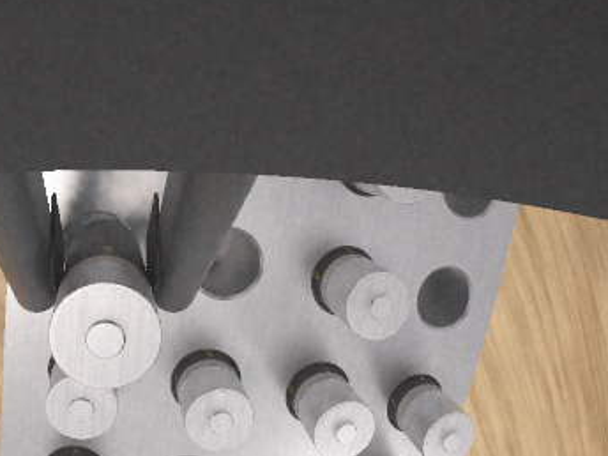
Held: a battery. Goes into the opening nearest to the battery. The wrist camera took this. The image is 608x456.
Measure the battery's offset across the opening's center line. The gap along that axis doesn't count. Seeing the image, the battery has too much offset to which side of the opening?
The right
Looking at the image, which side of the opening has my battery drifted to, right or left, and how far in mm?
Right, 2.2 mm
